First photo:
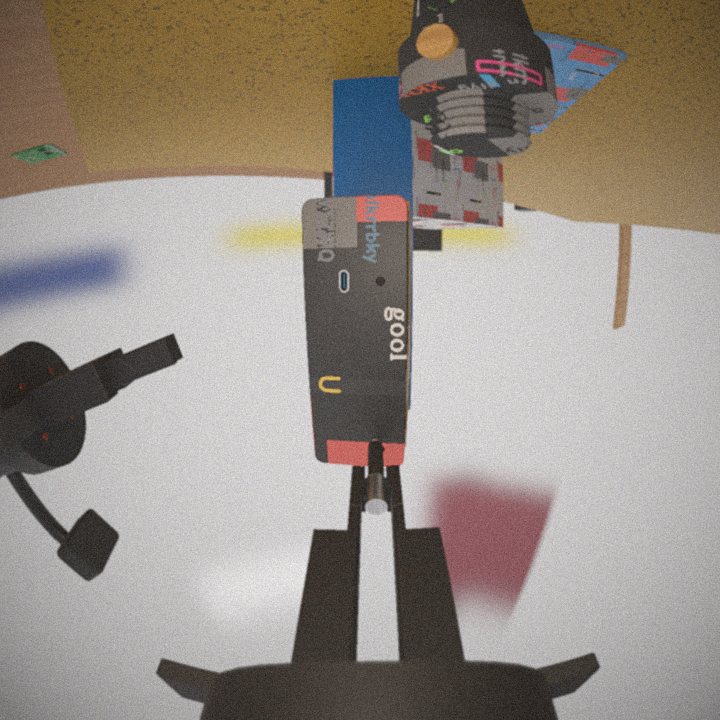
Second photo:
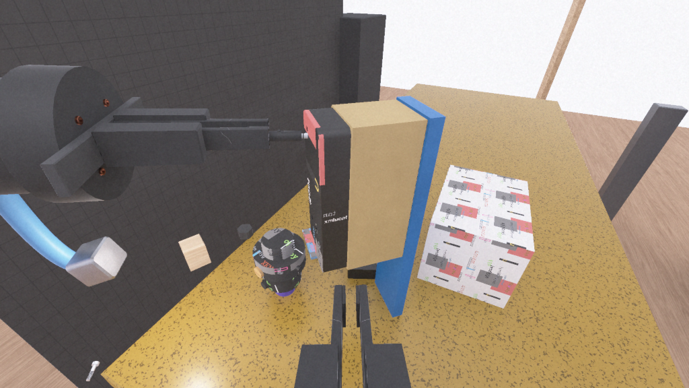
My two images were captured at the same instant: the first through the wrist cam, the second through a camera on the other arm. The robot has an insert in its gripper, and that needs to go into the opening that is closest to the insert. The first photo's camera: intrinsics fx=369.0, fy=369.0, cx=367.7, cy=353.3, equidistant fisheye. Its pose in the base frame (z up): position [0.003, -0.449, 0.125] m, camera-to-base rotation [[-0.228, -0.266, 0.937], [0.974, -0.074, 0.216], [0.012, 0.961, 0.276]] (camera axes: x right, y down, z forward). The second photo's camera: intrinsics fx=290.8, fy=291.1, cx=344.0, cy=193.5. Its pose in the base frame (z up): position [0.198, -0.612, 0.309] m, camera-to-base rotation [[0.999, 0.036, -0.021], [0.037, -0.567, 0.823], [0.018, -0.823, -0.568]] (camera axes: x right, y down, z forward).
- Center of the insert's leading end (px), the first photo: x=375, y=441
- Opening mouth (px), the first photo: x=380, y=449
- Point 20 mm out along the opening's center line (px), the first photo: x=376, y=470
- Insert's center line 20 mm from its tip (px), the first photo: x=375, y=464
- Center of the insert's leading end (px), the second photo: x=307, y=135
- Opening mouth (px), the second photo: x=307, y=128
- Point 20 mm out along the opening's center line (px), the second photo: x=280, y=131
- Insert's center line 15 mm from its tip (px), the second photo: x=287, y=136
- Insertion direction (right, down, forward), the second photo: [0.95, -0.16, 0.27]
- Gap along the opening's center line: 0.3 mm
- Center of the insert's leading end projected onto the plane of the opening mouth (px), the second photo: x=308, y=135
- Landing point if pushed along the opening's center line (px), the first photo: x=375, y=441
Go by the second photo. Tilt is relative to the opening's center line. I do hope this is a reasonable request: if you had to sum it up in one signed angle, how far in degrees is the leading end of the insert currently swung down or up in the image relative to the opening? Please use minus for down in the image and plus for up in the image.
-5°
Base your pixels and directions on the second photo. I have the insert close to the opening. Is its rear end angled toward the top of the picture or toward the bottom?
Top
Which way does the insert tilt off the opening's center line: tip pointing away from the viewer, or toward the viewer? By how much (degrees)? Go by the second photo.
5 deg toward
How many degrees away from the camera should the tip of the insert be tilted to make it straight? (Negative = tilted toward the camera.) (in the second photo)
5°
